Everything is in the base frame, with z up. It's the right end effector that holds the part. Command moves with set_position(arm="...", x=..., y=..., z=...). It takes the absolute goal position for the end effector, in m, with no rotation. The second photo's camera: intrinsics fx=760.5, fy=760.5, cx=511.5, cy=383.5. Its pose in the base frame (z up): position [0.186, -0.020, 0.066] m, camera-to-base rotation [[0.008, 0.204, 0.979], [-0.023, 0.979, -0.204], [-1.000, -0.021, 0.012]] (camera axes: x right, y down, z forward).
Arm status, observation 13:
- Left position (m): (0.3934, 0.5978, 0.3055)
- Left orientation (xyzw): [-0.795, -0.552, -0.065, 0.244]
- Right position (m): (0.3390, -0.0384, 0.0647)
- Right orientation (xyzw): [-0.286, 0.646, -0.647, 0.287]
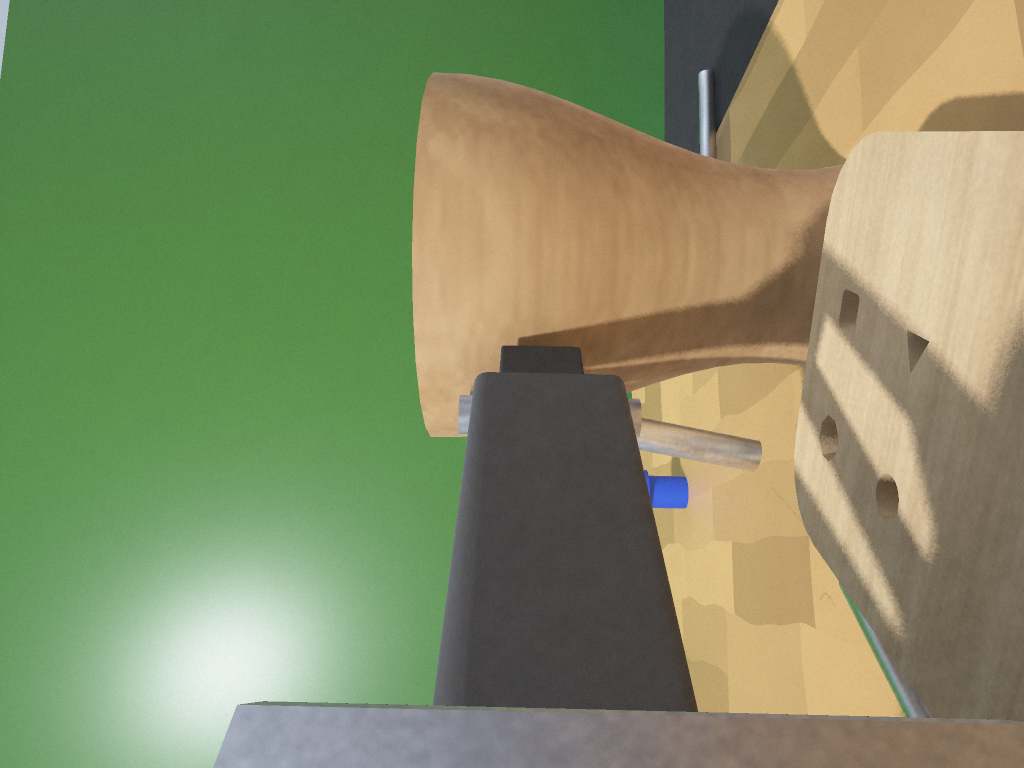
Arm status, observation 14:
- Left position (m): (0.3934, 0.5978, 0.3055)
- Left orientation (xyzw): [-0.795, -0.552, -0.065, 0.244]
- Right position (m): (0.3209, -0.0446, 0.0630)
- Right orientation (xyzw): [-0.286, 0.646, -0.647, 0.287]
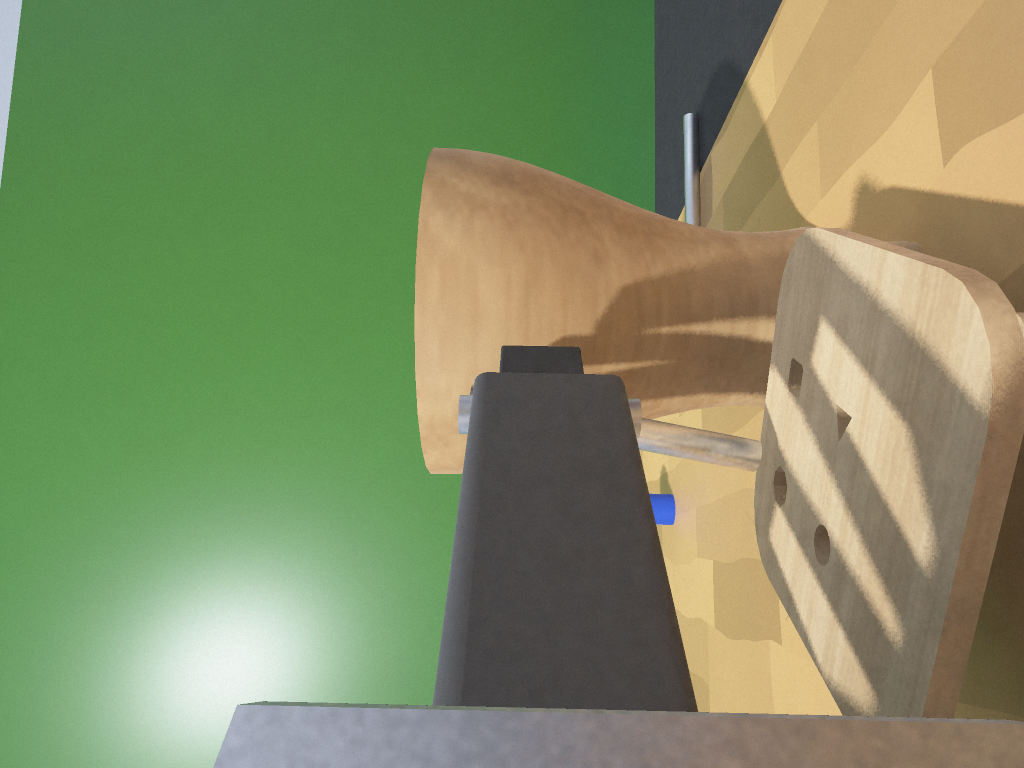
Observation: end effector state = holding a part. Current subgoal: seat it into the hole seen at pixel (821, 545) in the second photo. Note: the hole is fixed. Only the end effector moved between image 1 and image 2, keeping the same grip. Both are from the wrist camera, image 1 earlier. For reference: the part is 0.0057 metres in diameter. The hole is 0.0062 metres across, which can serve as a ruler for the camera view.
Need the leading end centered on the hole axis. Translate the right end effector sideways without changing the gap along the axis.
set_position(arm="right", x=0.3035, y=-0.0292, z=0.0630)
